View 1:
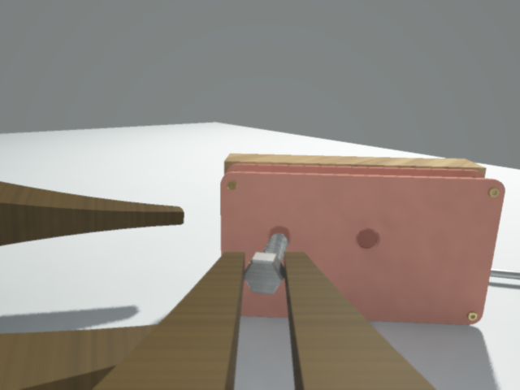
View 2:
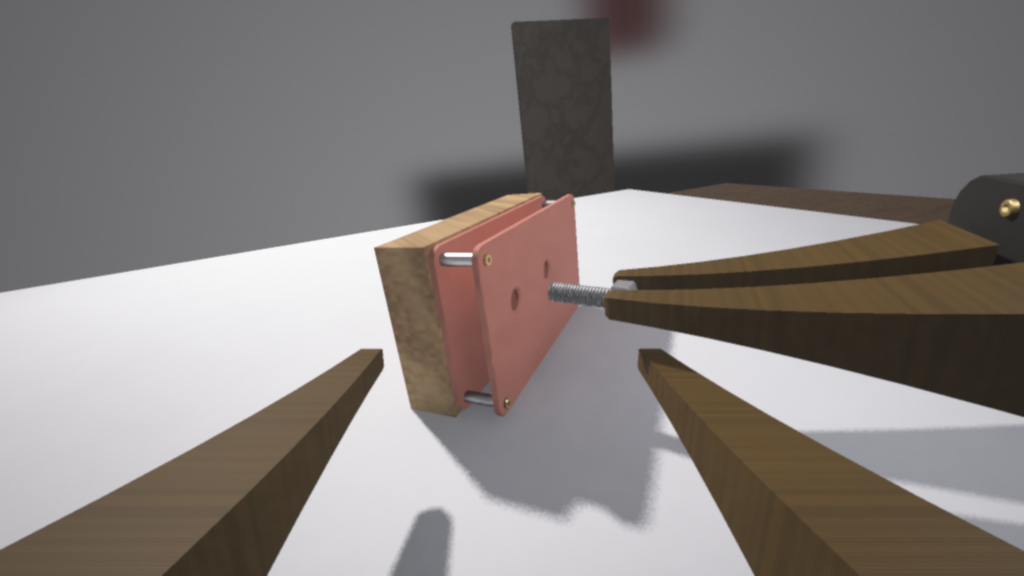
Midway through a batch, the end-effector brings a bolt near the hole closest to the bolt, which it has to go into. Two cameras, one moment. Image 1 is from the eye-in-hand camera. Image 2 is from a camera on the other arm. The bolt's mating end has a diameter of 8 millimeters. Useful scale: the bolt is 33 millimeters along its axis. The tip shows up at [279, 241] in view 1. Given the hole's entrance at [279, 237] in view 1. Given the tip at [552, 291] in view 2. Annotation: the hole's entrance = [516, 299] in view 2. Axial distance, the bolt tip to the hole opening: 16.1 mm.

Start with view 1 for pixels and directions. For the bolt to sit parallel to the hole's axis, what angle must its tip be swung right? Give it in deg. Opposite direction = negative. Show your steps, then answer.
Tip at [279, 241]
30 mm back along its center line: [263, 274]
If it were straight, that would be at [278, 275]
The difference has a component of 14.9 px left
At about 2.92 px/mm, that's 14.9 / 2.92 = 5.1 mm
Its rear end leans asin(5.1 / 30) = 10° that way, so its tip points right
Answer: -10
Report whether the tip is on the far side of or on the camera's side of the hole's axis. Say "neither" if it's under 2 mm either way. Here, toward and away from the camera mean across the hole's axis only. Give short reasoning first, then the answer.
View 1: tip at [279, 241], hole at [279, 237]
View 2: tip at [552, 291], hole at [516, 299]
Let g be the gap along the axis, d the offset away from view 1's camera, and s the offset to the right in view 1
s ≈ -0.1 mm
In view 1 it looks 1.8 mm out along the axis: 0.37 g + 0.93 d = 1.8
In view 2 it looks 14.0 mm out along the axis: 0.92 g + 0.16 d + 0.36 s = 14.0
Solving: g = 16.0 mm, d = -4.4 mm
Answer: Camera's side
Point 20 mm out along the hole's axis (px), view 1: [279, 255]
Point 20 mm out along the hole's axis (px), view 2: [562, 302]
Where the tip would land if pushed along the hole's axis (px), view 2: [515, 289]
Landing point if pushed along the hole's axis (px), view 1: [279, 227]
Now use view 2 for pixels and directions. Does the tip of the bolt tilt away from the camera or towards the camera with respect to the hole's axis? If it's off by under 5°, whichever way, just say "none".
Away
